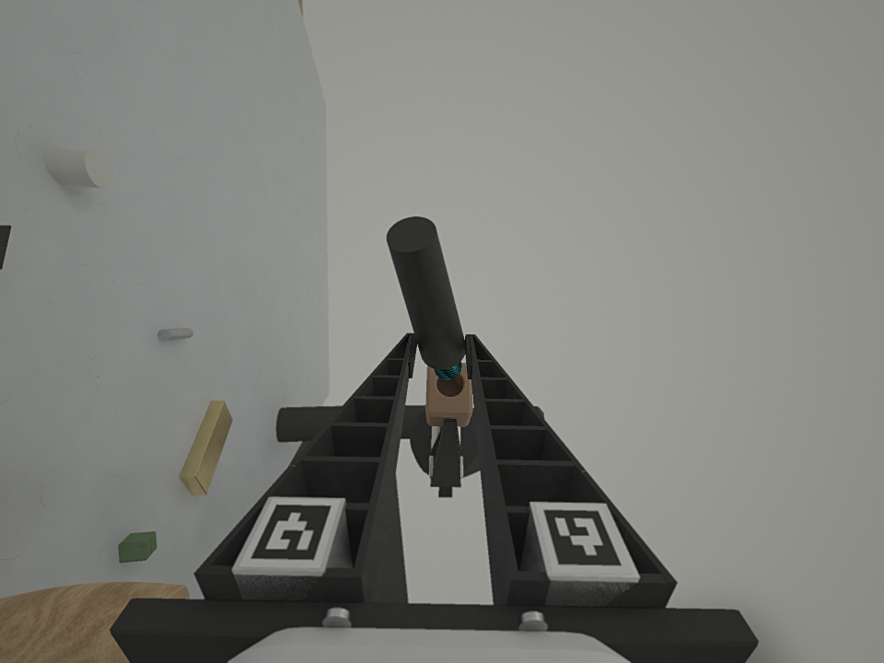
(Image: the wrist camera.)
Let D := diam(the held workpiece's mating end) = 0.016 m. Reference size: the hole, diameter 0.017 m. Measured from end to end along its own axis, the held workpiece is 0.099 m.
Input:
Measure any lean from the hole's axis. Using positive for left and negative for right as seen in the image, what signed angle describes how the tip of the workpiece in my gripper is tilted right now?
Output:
-10°

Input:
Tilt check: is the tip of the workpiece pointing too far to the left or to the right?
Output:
right

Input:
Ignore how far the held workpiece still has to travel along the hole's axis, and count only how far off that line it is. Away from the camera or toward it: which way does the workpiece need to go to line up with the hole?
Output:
toward

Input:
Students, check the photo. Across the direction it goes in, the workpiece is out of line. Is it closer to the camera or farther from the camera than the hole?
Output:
Farther

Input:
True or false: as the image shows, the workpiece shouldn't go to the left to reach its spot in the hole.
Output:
True

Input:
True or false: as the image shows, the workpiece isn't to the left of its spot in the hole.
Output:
False

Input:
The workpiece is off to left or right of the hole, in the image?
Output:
Left

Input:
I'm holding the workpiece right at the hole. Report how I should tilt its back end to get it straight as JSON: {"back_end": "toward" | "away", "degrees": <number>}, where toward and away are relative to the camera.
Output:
{"back_end": "toward", "degrees": 7}
